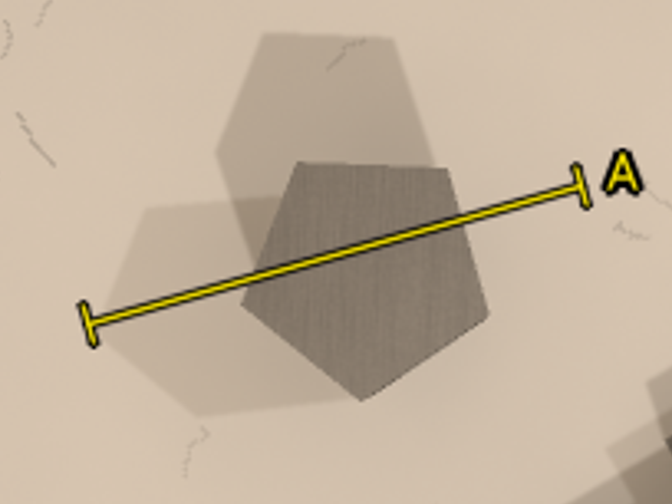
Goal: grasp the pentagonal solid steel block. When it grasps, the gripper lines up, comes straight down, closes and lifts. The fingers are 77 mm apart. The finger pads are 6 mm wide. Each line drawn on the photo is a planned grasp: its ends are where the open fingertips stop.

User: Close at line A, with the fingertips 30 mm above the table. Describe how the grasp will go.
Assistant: It's held firmly, and lifts cleanly.
